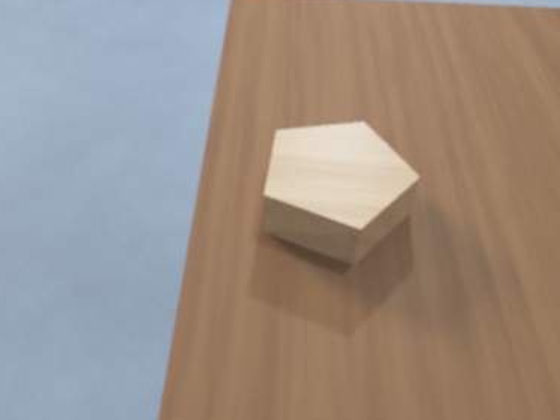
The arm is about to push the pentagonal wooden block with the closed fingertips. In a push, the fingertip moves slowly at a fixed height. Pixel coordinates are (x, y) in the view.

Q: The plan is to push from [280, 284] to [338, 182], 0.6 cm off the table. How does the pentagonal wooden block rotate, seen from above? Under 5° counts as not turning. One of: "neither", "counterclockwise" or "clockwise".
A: neither
